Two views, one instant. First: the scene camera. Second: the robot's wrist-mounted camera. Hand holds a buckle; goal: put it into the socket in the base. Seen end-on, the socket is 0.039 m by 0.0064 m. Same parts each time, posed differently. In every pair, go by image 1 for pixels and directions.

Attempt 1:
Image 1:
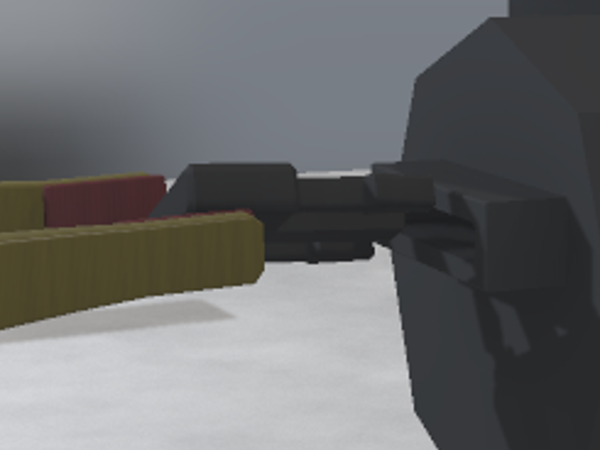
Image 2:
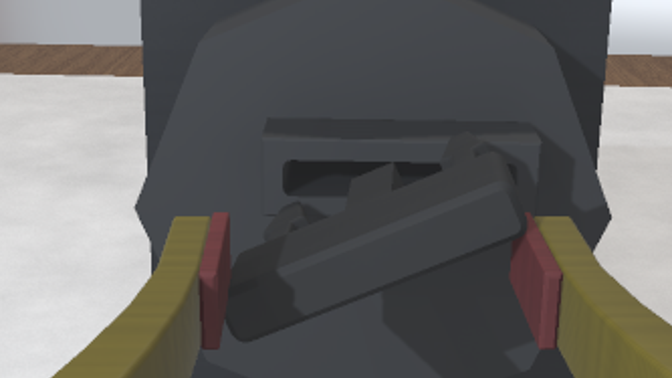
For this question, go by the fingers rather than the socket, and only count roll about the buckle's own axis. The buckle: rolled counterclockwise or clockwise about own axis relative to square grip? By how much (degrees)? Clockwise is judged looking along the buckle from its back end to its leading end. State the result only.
24° counterclockwise
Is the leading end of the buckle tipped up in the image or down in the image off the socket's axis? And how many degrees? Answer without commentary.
2° down
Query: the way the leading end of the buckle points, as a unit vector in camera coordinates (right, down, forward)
[0.94, 0.00, 0.34]

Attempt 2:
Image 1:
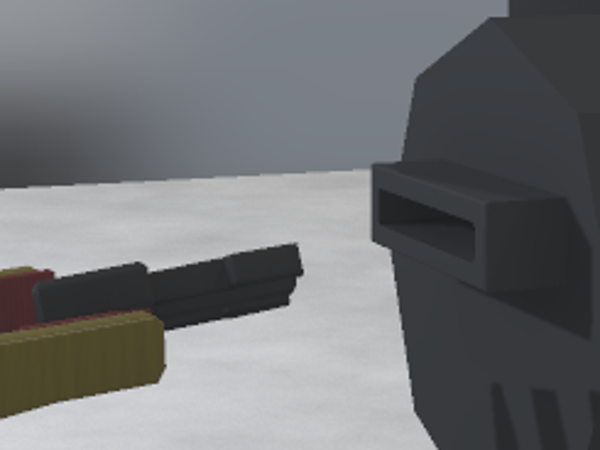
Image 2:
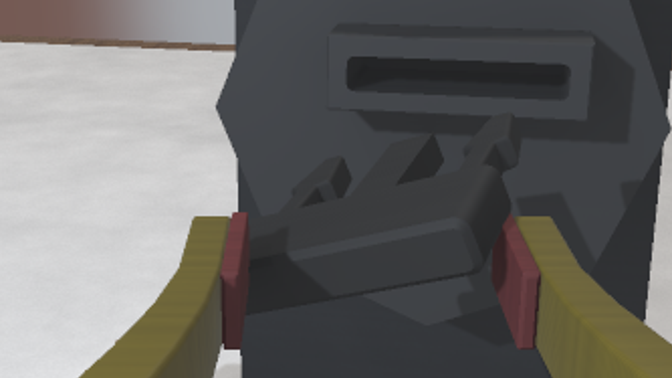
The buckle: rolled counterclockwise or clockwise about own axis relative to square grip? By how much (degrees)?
25° counterclockwise
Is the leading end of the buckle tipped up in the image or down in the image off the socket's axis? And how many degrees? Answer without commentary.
7° up
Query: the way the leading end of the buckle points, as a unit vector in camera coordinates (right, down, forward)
[0.97, -0.18, 0.17]

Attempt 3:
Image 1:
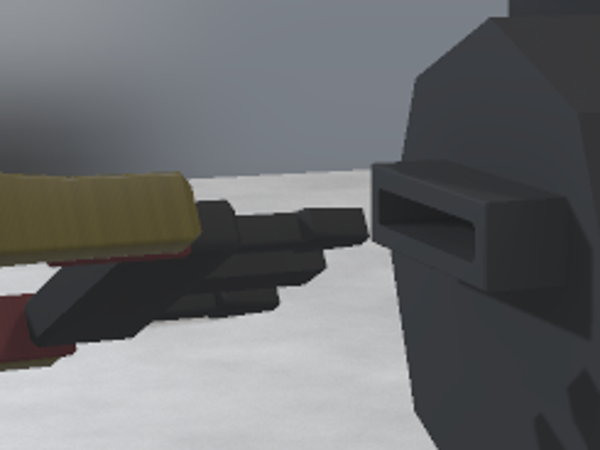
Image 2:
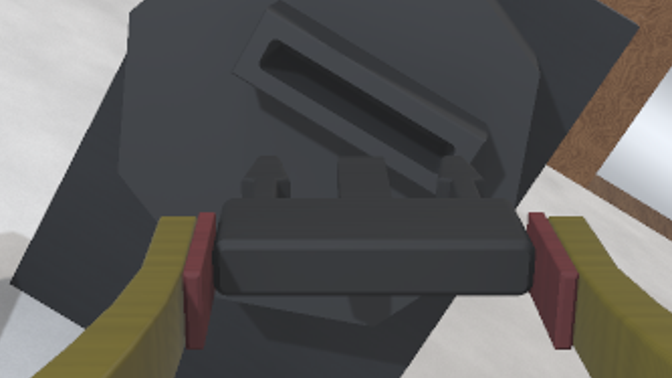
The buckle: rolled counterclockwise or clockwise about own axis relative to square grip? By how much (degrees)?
0°
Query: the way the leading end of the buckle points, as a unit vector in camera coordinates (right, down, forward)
[0.84, -0.02, 0.54]
